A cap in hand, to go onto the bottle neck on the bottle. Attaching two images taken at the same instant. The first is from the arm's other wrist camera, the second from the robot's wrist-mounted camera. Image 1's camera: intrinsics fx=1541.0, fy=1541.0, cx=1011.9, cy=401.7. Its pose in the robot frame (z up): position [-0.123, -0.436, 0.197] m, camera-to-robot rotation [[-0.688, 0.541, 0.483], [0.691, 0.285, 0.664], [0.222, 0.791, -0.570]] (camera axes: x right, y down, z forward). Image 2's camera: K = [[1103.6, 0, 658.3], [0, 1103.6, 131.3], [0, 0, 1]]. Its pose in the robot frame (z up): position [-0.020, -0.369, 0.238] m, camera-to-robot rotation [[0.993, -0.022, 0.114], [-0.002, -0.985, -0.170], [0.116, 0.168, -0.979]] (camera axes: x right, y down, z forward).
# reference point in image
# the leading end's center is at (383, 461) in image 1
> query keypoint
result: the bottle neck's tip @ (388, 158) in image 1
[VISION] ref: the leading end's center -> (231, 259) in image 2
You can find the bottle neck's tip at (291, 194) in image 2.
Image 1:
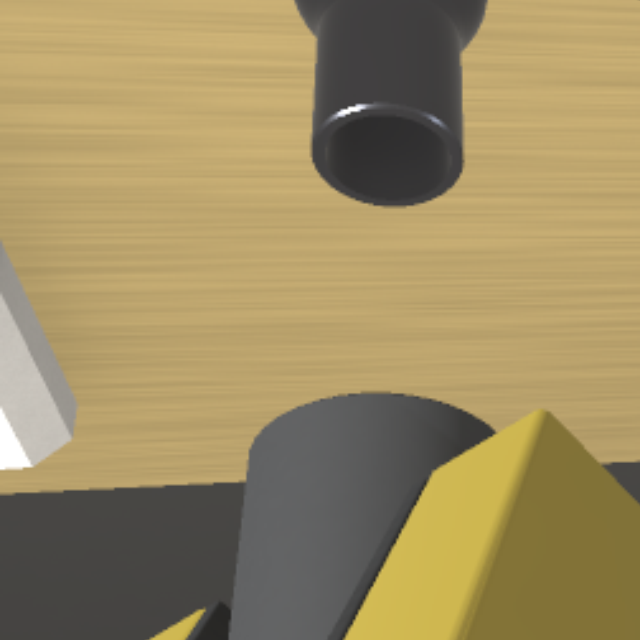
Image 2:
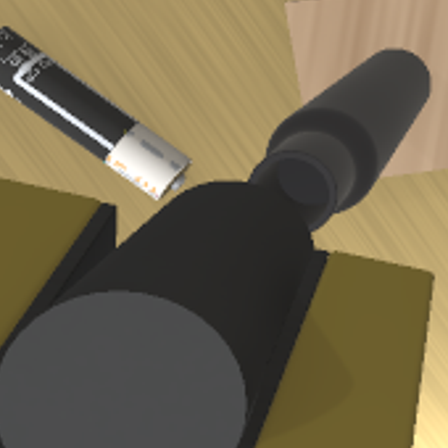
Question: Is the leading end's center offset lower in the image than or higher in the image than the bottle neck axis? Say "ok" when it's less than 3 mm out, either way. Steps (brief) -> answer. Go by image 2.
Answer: Leading end at (231, 259), bottle neck at (291, 194)
Gap along the axis ≈ 26.9 mm
Pushed straight on, it lands at (292, 194)
Its miss has a component of 0.3 px toward the bottom of the picture
Scale that way ≈ 8.44 px/mm
Offset = 0.3 / 8.44 = 0.0 mm
Final answer: ok

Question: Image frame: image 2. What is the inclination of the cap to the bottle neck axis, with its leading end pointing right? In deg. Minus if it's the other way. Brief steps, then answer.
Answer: Leading end at (231, 259)
30 mm back along its center line: (130, 393)
If it were straight, that would be at (110, 389)
The difference has a component of 19.9 px right
At about 16.04 px/mm, that's 19.9 / 16.04 = 1.2 mm
Its rear end leans asin(1.2 / 30) = 2° that way, so its leading end points left
Final answer: -2

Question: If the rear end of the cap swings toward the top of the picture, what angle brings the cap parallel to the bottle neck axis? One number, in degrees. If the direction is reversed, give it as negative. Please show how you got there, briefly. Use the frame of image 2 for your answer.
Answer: Leading end at (231, 259)
30 mm back along its center line: (130, 393)
If it were straight, that would be at (110, 389)
The difference has a component of 5.1 px toward the bottom of the picture
At about 14.5 px/mm, that's 5.1 / 14.5 = 0.4 mm
Its rear end leans asin(0.4 / 30) = 1° that way, so its leading end points toward the top of the picture
Final answer: 1

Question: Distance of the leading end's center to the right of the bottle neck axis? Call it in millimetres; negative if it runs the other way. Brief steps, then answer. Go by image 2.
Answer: Leading end at (231, 259), bottle neck at (291, 194)
Gap along the axis ≈ 26.9 mm
Pushed straight on, it lands at (292, 194)
Its miss has a component of 0.5 px right
Scale that way ≈ 8.9 px/mm
Offset = 0.5 / 8.9 = 0.1 mm
Final answer: 0.1
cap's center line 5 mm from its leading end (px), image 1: (380, 530)
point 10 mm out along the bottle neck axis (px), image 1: (387, 261)
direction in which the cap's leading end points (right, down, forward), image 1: [-0.18, -0.81, 0.56]
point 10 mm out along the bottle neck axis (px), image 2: (272, 214)
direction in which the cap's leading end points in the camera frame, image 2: [-0.16, -0.18, 0.97]
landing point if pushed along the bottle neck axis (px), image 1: (388, 159)
